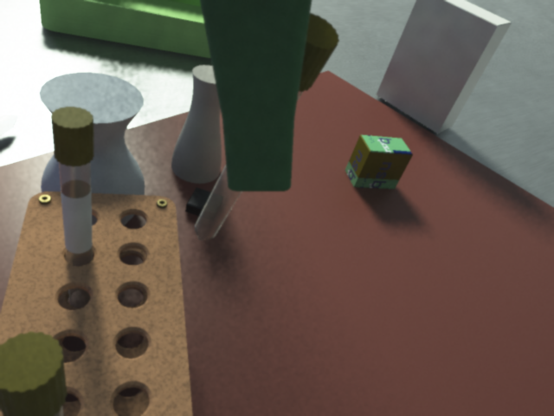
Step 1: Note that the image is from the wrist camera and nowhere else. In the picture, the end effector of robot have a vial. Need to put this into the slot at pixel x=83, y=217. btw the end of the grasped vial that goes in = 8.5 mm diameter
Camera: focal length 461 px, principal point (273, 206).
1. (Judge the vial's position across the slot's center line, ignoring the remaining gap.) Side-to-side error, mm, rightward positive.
43 mm
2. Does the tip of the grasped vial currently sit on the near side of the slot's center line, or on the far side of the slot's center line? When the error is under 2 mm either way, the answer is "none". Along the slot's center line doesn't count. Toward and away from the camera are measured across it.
Near side
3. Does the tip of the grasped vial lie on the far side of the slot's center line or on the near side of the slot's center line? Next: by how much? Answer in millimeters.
Near side, 10 mm
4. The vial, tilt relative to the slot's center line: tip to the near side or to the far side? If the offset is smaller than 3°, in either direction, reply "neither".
Far side
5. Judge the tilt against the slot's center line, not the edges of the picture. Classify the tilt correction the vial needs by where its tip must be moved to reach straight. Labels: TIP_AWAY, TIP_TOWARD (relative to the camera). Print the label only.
TIP_TOWARD
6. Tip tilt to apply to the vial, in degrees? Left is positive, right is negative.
-6°
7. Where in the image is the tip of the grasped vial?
(201, 238)
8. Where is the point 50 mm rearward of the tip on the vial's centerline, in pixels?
(242, 164)
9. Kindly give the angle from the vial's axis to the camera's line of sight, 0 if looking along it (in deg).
30°
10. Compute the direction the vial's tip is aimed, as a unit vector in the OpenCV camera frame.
[-0.37, 0.49, 0.79]
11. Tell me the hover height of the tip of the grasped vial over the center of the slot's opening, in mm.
3 mm
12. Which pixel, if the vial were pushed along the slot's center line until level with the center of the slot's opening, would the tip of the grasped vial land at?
(200, 242)
